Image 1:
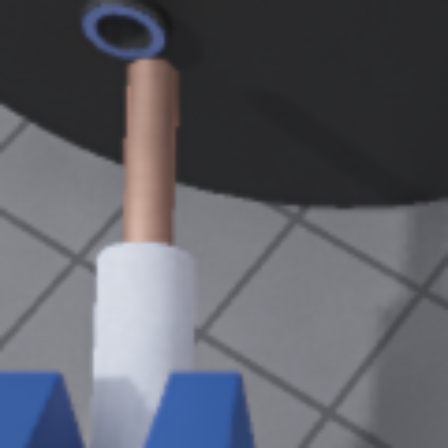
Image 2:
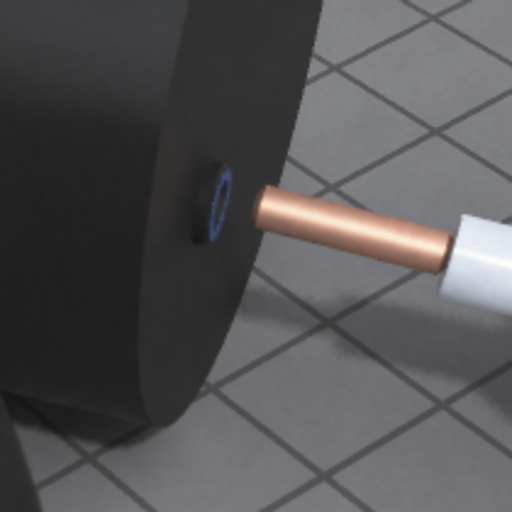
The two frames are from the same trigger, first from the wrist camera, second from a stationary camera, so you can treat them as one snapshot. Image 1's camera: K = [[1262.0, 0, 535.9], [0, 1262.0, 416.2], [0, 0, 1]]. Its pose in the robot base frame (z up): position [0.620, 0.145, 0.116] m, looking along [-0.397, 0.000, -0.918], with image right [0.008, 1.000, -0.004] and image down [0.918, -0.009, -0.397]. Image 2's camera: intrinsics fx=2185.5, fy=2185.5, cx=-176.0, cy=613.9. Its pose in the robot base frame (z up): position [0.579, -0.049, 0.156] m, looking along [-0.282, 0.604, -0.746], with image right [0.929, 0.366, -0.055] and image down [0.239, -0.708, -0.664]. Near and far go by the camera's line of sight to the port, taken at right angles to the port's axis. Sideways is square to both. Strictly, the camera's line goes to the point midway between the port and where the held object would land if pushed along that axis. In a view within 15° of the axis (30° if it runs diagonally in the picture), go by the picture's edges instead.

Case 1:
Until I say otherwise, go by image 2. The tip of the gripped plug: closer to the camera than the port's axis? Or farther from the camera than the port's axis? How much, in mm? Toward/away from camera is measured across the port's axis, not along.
2.7 mm farther
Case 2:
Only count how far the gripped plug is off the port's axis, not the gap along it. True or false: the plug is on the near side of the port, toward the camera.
False
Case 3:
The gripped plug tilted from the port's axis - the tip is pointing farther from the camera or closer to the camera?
Closer
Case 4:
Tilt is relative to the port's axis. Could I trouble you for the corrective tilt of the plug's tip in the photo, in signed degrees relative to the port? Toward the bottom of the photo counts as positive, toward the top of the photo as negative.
+3°
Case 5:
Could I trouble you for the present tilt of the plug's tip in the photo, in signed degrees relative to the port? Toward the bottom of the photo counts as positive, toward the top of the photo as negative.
-3°
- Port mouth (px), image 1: (124, 32)
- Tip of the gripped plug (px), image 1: (153, 66)
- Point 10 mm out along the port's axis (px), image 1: (106, 129)
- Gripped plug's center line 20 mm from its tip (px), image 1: (147, 284)
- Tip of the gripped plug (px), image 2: (254, 204)
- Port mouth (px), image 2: (219, 205)
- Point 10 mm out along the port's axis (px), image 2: (328, 228)
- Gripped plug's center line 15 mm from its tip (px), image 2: (416, 246)
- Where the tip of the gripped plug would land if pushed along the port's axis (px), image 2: (226, 199)
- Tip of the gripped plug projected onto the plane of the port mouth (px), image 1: (157, 41)
